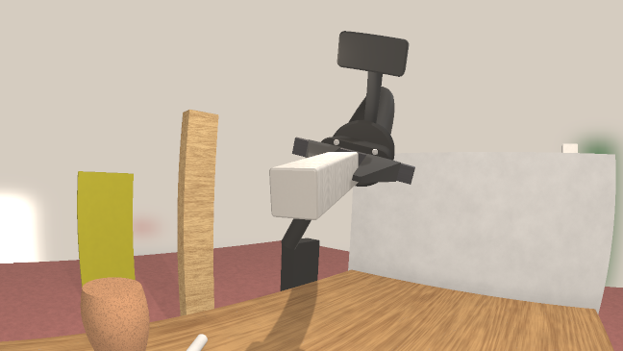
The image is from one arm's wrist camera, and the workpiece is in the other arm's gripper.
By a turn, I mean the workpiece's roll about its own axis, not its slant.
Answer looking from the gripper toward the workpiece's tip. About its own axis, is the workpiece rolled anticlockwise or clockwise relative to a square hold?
clockwise
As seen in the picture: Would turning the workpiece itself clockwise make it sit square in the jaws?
yes
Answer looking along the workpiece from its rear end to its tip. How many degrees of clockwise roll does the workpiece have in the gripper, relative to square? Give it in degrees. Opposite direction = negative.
13.6
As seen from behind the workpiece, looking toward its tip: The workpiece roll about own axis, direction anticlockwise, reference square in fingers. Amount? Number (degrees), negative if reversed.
-13.6
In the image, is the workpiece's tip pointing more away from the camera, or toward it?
toward
